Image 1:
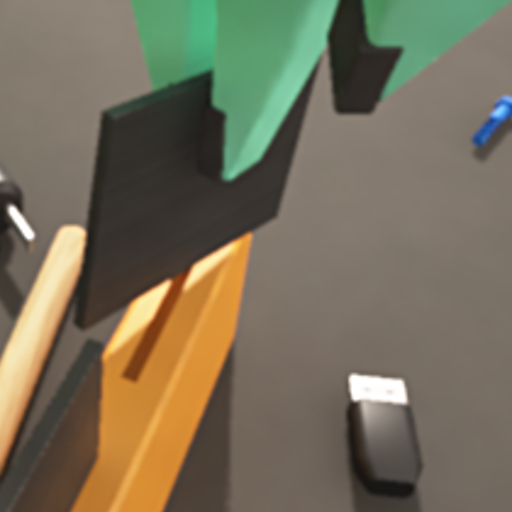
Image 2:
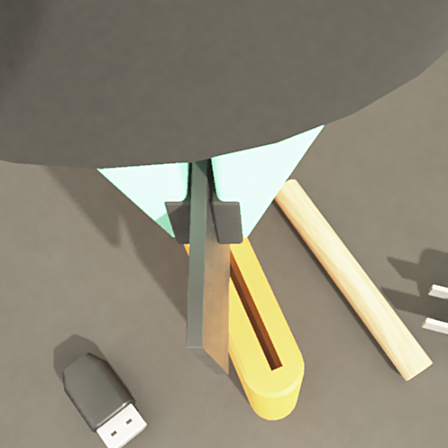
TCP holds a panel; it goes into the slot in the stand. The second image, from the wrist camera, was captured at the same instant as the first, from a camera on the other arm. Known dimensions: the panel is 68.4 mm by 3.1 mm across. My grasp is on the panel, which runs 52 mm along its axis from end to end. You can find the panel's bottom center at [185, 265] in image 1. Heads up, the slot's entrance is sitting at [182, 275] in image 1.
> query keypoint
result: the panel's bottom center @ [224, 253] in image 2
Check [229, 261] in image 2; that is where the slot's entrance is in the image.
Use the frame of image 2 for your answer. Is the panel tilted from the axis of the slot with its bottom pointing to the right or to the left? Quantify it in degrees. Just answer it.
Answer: 2 deg right
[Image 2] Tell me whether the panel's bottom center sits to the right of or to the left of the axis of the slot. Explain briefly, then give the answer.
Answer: Bottom at [224, 253], slot at [229, 261]
Gap along the axis ≈ 4.5 mm
Pushed straight in, it lands at [225, 259]
Its miss has a component of 3.5 px to the left
Scale that way ≈ 3.42 px/mm
Offset = 3.5 / 3.42 = 1.0 mm
Answer: Left
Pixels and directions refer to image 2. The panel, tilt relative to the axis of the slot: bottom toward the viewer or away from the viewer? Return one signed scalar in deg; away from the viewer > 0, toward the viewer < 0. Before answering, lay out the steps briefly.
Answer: If it were straight, the panel would be seen about 23° from end-on
It's seen about 18° from end-on
Its tail end leans 23 - 18 = 5° toward the viewer, so its bottom points away from the viewer
Answer: 5
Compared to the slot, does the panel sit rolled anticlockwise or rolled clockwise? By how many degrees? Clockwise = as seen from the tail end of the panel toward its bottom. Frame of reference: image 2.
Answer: 23 deg clockwise
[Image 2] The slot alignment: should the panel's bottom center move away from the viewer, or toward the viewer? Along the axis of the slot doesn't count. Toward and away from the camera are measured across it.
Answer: Toward
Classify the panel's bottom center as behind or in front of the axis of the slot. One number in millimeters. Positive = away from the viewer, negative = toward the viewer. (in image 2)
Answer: 0.9
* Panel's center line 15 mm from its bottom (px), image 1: [196, 214]
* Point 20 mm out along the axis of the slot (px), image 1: [189, 210]
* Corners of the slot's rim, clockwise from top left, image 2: [183, 170], [193, 166], [283, 366], [271, 371]
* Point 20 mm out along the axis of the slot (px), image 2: [224, 232]
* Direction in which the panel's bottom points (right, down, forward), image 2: [0.03, 0.27, 0.96]
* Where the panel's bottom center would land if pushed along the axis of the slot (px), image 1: [183, 279]
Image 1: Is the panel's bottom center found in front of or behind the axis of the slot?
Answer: In front
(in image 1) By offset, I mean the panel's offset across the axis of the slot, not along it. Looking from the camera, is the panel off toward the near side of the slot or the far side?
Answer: Near side
